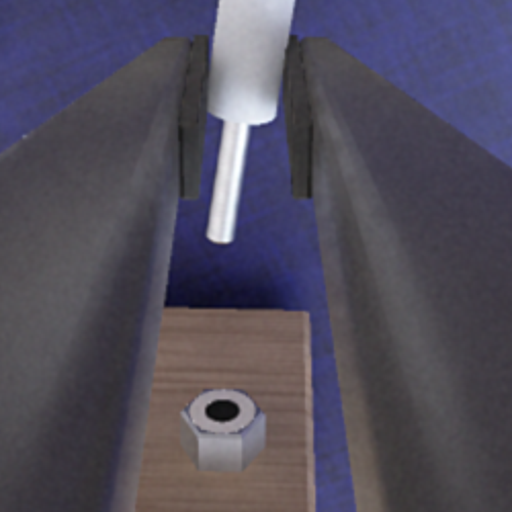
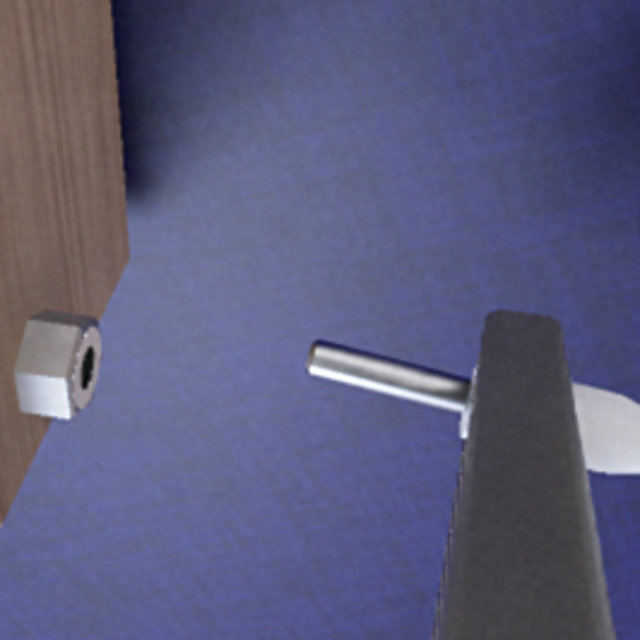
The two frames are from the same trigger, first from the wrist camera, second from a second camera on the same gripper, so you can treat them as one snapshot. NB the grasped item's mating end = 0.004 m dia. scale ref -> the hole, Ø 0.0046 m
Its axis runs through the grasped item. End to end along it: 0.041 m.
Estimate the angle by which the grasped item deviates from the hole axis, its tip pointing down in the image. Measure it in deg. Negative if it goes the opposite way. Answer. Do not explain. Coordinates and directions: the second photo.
-6

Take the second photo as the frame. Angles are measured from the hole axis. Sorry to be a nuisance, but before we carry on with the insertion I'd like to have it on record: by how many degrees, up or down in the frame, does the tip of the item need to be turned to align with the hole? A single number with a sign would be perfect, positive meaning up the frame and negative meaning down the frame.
-6°

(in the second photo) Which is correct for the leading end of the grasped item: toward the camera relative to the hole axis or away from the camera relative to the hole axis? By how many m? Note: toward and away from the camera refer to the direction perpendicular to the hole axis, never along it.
0.004 m away

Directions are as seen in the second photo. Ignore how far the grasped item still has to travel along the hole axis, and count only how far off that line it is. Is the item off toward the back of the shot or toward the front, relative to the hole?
Toward the back

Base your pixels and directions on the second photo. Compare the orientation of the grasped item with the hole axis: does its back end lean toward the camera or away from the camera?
away

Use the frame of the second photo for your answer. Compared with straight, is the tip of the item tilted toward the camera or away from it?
The tip is tilted 6° toward the camera.
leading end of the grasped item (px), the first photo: (219, 238)
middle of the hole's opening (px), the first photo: (222, 410)
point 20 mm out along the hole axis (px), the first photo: (221, 271)
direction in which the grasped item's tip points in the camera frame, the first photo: [-0.15, 0.95, 0.26]
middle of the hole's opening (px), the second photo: (87, 367)
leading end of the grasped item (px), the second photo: (308, 355)
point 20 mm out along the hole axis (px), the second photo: (285, 397)
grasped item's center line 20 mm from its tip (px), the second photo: (489, 402)
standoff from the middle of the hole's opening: 0.021 m
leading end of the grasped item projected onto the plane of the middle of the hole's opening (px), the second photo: (105, 324)
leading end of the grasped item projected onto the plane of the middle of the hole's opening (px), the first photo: (221, 380)
